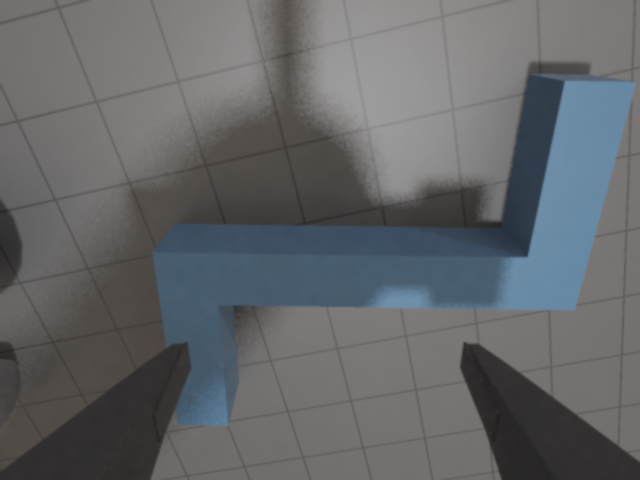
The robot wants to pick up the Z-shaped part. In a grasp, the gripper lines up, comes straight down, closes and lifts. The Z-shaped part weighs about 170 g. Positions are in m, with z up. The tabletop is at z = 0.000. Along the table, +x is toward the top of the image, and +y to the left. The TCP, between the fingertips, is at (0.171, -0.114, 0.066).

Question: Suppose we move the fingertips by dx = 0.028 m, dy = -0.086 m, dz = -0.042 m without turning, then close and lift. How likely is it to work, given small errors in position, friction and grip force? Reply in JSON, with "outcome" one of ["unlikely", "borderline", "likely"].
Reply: {"outcome": "likely"}

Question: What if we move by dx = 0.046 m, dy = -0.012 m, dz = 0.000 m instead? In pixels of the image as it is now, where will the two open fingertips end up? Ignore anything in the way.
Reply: (215, 220) and (525, 219)

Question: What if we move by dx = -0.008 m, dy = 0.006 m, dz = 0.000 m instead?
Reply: (174, 375) and (439, 375)
